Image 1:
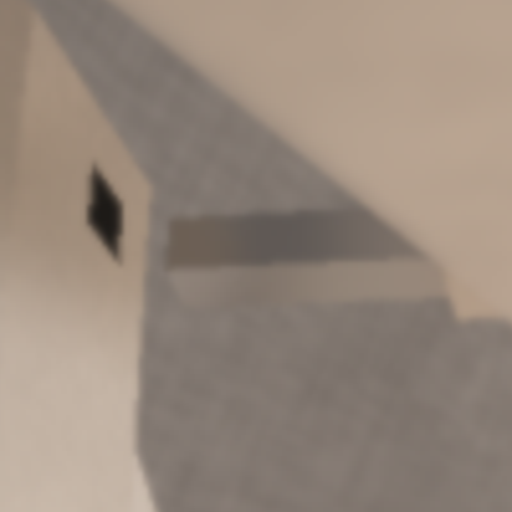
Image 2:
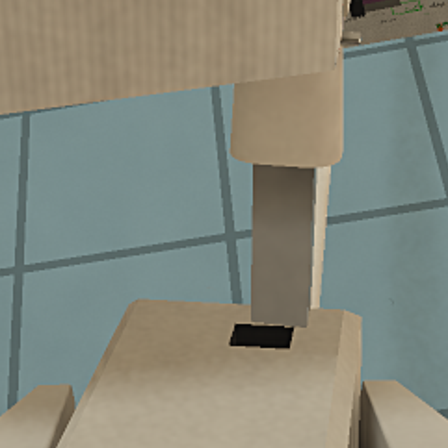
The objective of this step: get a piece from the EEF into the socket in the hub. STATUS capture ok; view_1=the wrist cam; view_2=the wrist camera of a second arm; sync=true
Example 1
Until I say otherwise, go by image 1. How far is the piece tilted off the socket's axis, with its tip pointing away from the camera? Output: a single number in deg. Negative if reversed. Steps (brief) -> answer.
If it were straight, the piece would be seen about 73° from end-on
It's seen about 74° from end-on
Its tail end leans 74 - 73 = 1° further from the camera, so its tip points nearer to the camera
Final answer: -1

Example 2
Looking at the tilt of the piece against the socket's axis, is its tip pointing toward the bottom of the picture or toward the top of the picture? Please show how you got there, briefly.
Tip at (178, 263)
10 mm back along its center line: (392, 253)
If it were straight, that would be at (390, 240)
The difference has a component of 13.1 px toward the bottom of the picture
At about 22.17 px/mm, that's 13.1 / 22.17 = 0.6 mm
Its tail end leans asin(0.6 / 10) = 3° that way, so its tip points toward the top of the picture
Final answer: Up

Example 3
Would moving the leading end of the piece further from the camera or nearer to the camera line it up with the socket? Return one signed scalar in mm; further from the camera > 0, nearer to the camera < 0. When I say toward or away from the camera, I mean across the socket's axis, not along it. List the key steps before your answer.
Image 1: tip at (178, 263), socket at (105, 213)
Image 2: tip at (281, 315), socket at (261, 336)
Let g be the gap along the axis, d the offset away from image 1's camera, and s the offset downward in image 1
s ≈ 2.7 mm
In image 1 it looks 3.1 mm out along the axis: 0.95 g + 0.33 d = 3.1
In image 2 it looks 1.4 mm across the axis (right is positive): 0.94 d + 0.35 s = 1.4
Solving: g = 3.1 mm, d = 0.5 mm
Final answer: -0.5

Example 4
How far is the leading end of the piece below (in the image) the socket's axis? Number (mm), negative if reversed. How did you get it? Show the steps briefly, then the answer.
Tip at (178, 263), socket at (105, 213)
Gap along the axis ≈ 3.1 mm
Pushed straight in, it lands at (115, 271)
Its miss has a component of 58.2 px toward the bottom of the picture
Scale that way ≈ 21.69 px/mm
Offset = 58.2 / 21.69 = 2.7 mm
Final answer: 2.7

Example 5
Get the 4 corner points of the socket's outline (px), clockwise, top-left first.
(92, 160), (123, 206), (119, 266), (86, 221)

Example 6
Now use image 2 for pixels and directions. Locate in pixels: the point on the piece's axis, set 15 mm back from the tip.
(287, 119)

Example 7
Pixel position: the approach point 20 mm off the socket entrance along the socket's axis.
(253, 77)

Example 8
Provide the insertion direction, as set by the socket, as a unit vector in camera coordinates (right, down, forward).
[0.06, 0.92, 0.39]

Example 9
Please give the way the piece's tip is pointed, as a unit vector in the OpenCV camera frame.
[0.02, 0.90, 0.44]

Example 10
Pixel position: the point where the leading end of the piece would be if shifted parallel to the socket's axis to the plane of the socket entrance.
(281, 352)

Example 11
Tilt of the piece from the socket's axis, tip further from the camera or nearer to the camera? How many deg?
Further, 3 degrees

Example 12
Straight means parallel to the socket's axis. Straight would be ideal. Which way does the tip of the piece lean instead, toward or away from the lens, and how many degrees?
Away from the lens, 3°
